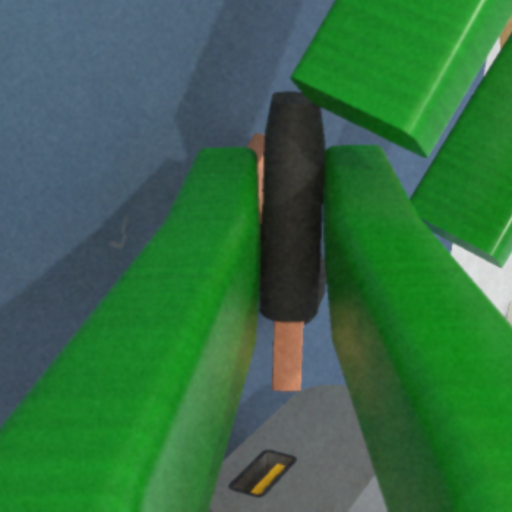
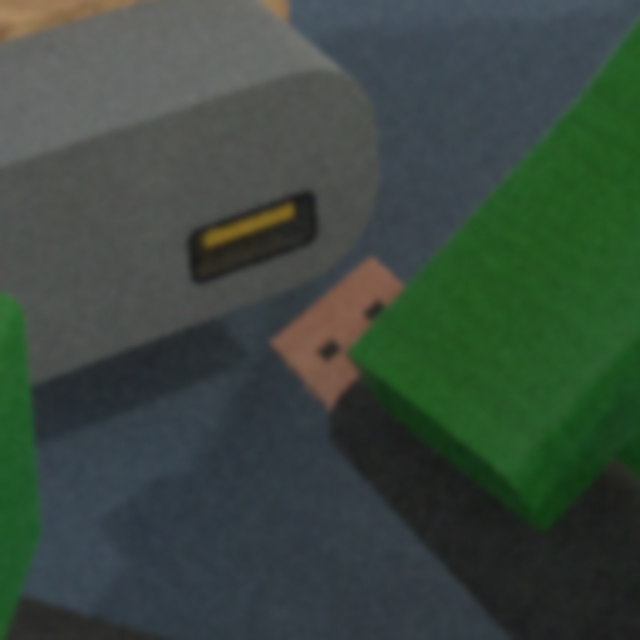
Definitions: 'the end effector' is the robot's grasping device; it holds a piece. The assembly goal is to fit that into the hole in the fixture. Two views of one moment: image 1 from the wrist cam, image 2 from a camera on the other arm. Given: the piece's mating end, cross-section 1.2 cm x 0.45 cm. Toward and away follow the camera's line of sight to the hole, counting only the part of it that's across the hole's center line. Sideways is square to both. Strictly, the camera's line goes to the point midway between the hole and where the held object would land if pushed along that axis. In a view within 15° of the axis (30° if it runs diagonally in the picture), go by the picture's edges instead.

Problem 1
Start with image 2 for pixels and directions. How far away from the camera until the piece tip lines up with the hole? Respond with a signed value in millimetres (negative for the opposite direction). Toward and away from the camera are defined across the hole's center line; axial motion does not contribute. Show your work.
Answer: Image 2: tip at (329, 312), hole at (253, 237)
Image 1: tip at (286, 374), hole at (263, 472)
Let g be the gap along the axis, d the offset away from image 2's camera, and s the offset to the right in image 2
s ≈ 0.1 mm
In image 2 it looks 9.5 mm out along the axis: 0.68 g + 0.73 d = 9.5
In image 1 it looks 3.2 mm across the axis (right is positive): -0.99 d + 0.11 s = 3.2
Solving: g = 17.4 mm, d = -3.2 mm
Answer: +3.2

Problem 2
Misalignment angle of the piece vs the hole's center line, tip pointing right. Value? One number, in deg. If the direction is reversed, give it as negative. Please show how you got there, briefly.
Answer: Tip at (329, 312)
30 mm back along its center line: (519, 502)
If it were straight, that would be at (519, 502)
The difference has a component of 0.0 px left
At about 12.49 px/mm, that's 0.0 / 12.49 = 0.0 mm
Its rear end leans asin(0.0 / 30) = 0° that way
Answer: 0

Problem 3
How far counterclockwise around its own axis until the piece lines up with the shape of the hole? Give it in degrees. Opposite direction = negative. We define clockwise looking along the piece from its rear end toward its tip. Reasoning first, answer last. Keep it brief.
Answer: Across its tip, its midline runs from (278, 355) to (380, 269)
Matched to the hole, that would run from (271, 334) to (386, 290)
So it's rolled about 26° counterclockwise
Answer: -26
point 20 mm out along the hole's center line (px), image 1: (266, 359)
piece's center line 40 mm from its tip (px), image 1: (294, 132)
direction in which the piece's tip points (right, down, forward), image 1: [-0.04, 0.97, 0.22]
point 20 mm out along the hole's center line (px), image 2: (361, 345)
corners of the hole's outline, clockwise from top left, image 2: (194, 236), (309, 195), (310, 237), (198, 278)
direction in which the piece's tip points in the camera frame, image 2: [-0.54, -0.51, 0.67]
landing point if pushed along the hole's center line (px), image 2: (237, 219)
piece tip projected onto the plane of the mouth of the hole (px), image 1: (282, 471)
